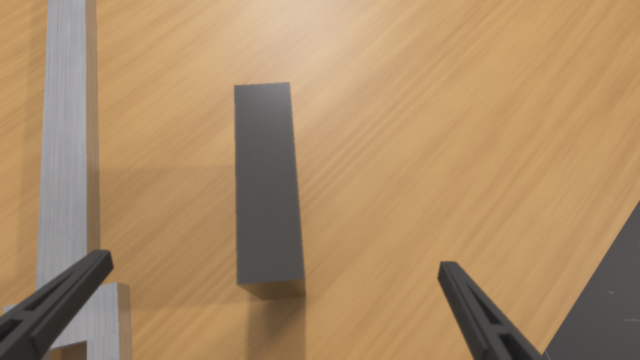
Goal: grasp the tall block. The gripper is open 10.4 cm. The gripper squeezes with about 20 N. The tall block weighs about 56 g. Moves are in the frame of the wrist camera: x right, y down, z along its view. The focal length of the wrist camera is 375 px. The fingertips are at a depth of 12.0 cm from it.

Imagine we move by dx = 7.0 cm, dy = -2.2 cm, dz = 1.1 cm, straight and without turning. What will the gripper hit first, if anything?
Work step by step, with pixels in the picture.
Path of the gripper's tip: [276, 264] to [482, 194]
Height above the table: 3.6 cm to 3.6 cm
After 4.5 cm, a finger hits the tall block at [248, 207].
Answer: The tall block

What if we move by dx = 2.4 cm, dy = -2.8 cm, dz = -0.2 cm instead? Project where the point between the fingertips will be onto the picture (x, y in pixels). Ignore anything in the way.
[352, 177]

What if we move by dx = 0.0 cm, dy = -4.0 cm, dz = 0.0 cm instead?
[276, 139]
